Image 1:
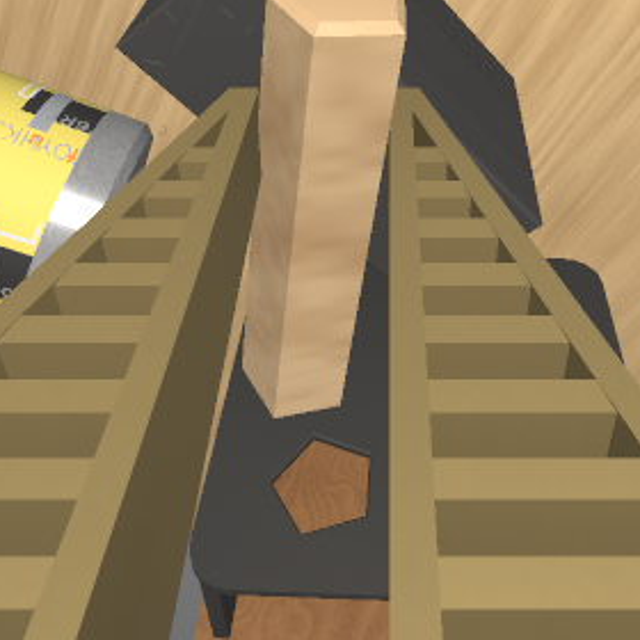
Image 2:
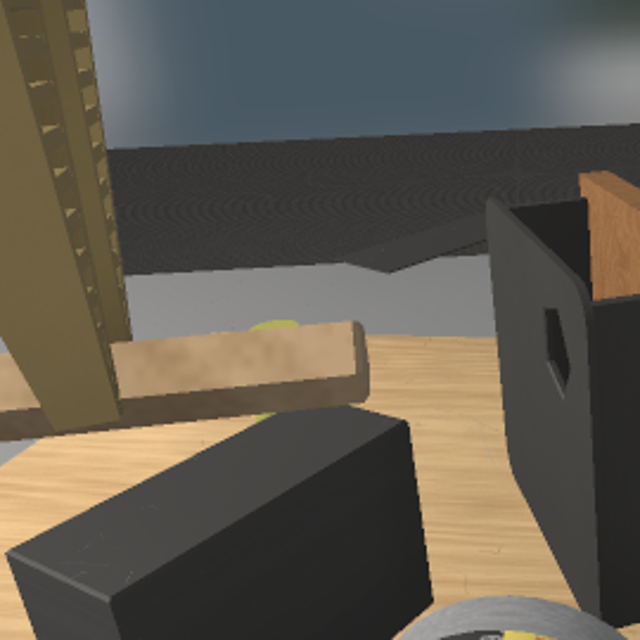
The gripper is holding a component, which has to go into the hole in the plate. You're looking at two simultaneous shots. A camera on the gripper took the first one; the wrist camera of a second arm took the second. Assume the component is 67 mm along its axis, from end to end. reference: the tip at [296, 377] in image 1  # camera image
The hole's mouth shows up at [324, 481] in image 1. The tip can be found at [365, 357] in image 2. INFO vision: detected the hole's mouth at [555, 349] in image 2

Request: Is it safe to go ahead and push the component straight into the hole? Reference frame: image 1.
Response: Not yet. Tilt the component's tail end 8.1° to the left, pivoting on its tip. Move the component 3.1 mm to the right and 5.0 mm further from the camera. Then guide it straight in.
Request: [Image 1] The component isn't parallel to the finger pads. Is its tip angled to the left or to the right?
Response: left
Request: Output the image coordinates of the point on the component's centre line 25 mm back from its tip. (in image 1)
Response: [311, 263]
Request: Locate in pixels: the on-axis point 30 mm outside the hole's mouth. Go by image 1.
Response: [316, 378]
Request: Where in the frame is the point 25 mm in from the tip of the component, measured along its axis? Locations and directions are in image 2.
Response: [225, 371]
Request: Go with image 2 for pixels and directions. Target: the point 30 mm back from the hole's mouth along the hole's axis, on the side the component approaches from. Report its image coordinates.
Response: [407, 373]
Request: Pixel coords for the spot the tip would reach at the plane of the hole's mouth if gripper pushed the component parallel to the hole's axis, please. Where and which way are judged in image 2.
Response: [556, 327]
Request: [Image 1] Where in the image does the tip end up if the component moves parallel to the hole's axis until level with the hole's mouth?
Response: [310, 510]
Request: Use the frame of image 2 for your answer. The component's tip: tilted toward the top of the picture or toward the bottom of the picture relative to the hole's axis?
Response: down
